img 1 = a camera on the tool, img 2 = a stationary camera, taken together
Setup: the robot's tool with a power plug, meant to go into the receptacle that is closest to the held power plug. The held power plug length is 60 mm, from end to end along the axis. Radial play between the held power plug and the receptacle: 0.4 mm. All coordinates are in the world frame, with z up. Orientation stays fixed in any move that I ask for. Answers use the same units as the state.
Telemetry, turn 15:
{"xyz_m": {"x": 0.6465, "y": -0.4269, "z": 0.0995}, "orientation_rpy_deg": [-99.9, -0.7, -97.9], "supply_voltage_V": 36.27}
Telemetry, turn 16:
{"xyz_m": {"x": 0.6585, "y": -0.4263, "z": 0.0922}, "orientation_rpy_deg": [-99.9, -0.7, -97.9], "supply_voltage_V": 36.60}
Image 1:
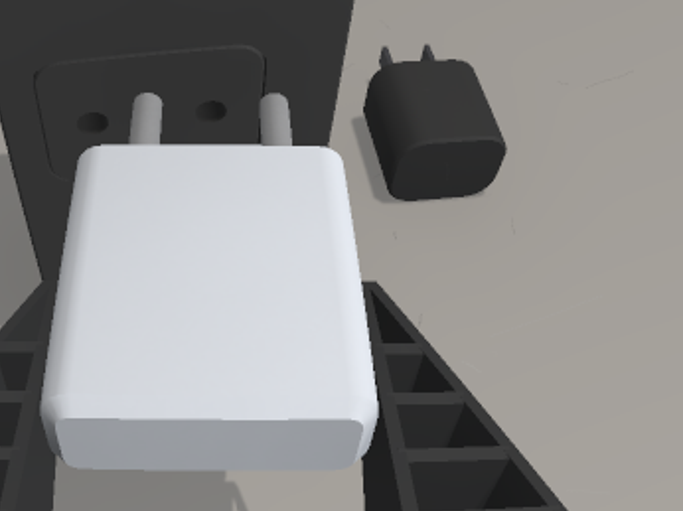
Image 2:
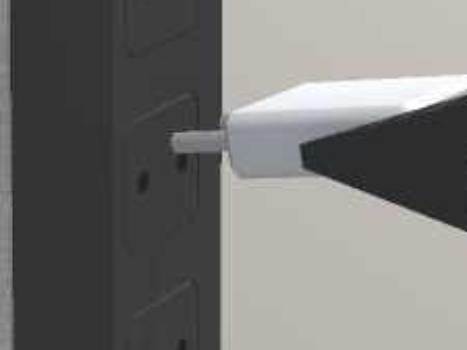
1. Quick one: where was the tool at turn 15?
{"x": 0.6465, "y": -0.4269, "z": 0.0995}

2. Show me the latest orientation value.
[-99.9, -0.7, -97.9]

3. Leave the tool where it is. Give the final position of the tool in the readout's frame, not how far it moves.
{"x": 0.6585, "y": -0.4263, "z": 0.0922}
